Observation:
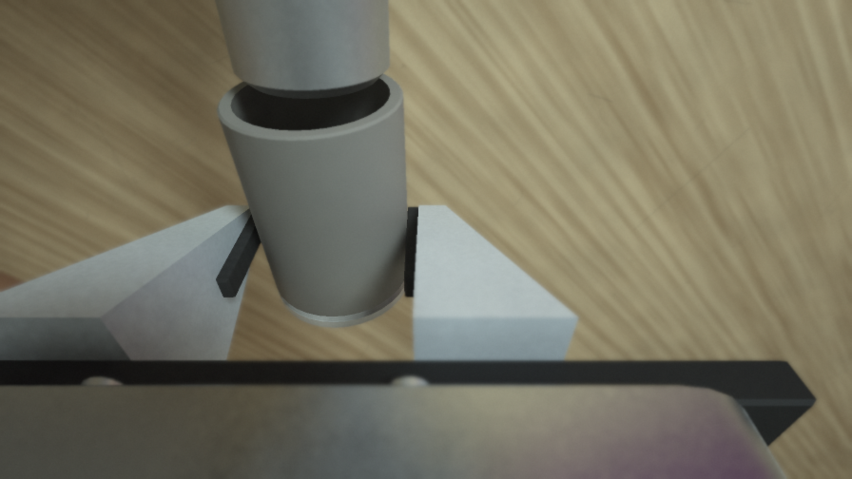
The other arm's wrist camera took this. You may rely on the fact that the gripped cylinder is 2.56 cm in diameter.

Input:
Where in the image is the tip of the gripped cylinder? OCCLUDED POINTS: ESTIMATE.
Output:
(315, 75)

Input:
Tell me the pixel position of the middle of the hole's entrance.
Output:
(312, 94)

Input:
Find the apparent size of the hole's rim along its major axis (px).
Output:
160

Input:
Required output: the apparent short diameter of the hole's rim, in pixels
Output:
61

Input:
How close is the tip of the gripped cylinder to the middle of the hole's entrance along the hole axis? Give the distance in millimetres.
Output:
1.8 mm

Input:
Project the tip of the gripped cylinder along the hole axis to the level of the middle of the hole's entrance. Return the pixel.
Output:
(317, 85)

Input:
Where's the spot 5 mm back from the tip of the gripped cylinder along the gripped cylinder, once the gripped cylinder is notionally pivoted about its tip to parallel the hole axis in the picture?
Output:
(310, 44)

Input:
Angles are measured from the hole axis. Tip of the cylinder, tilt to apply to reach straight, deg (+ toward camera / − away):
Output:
-2°

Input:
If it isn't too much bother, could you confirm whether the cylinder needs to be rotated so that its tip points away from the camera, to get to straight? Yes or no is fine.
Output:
Yes

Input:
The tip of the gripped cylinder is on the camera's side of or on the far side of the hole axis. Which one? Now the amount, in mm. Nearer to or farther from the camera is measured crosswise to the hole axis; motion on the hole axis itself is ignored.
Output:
3.7 mm to the far side

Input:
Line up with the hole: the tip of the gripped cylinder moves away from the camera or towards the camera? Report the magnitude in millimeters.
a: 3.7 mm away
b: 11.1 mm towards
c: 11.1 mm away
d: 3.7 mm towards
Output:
d

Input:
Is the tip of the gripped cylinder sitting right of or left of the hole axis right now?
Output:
Right

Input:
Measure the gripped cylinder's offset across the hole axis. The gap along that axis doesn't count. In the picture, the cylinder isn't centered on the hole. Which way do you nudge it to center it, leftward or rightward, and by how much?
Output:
Leftward, 1.0 mm

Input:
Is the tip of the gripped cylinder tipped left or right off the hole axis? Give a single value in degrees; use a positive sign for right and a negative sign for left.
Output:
-2

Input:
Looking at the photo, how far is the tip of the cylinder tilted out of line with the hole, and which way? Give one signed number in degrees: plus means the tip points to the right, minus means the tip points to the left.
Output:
-2°

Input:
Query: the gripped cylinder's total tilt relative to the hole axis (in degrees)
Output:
3
